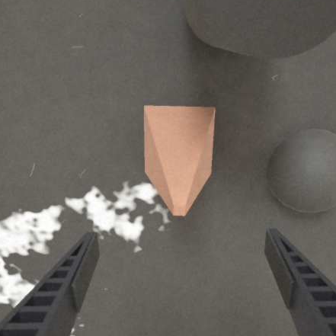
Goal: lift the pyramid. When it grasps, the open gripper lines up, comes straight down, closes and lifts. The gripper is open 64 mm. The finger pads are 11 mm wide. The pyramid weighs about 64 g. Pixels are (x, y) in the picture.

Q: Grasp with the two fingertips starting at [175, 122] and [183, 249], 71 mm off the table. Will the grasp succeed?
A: Yes
